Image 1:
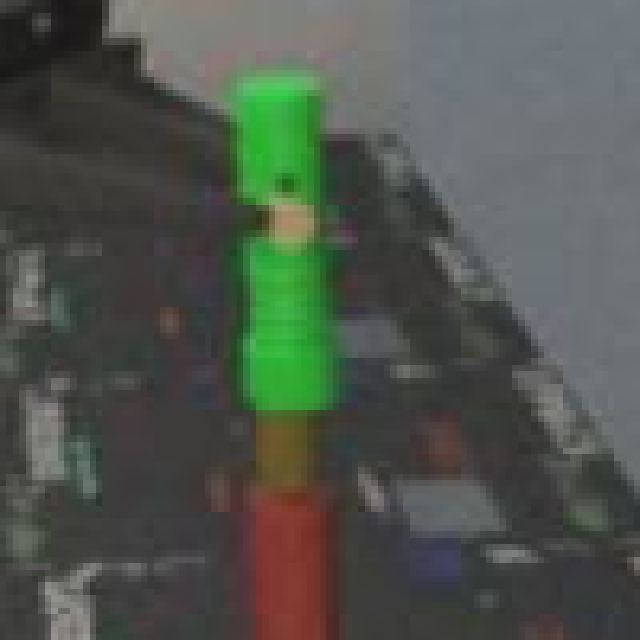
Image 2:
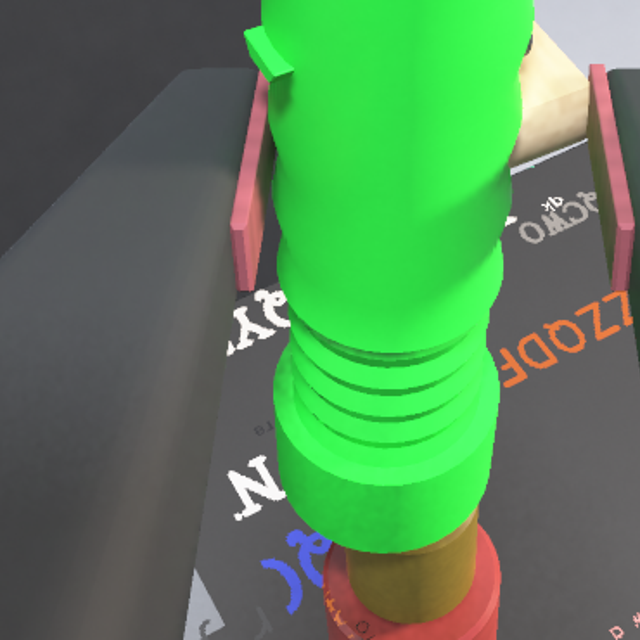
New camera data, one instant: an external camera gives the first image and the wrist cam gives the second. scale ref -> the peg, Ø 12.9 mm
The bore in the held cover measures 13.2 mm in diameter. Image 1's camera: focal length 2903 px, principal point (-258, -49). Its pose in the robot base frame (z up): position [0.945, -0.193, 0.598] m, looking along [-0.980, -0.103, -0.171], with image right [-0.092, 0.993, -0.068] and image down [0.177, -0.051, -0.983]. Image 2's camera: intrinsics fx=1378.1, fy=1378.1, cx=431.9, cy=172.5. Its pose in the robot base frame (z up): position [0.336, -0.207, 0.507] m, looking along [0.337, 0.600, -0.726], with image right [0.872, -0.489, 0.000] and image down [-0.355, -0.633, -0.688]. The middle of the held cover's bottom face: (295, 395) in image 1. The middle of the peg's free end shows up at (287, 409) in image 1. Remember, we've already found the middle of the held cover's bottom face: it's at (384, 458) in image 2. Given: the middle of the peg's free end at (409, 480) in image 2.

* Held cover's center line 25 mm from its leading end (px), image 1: (288, 279)
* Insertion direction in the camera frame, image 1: [0.07, 0.98, 0.17]
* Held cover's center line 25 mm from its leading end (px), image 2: (389, 286)
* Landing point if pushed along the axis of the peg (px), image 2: (385, 472)
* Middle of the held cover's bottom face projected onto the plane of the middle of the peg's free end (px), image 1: (295, 406)

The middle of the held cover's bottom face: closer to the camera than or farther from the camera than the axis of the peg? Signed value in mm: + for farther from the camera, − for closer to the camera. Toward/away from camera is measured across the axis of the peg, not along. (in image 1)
1.7

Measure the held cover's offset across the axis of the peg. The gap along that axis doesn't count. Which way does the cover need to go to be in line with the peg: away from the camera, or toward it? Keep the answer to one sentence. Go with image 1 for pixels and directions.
It needs to go toward the camera.

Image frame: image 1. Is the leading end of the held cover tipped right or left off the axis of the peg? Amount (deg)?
1.1 degrees right

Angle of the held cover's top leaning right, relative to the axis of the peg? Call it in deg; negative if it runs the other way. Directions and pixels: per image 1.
-1.1

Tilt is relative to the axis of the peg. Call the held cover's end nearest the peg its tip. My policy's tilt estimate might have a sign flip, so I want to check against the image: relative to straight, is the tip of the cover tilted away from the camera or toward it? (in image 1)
The tip is tilted away from the camera.

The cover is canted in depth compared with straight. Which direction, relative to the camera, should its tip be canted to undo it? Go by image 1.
Toward the camera

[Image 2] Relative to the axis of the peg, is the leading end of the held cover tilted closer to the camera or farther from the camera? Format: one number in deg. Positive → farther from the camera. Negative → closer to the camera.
0.2

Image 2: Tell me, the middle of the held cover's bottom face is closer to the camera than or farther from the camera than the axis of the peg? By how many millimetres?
1.0 mm farther
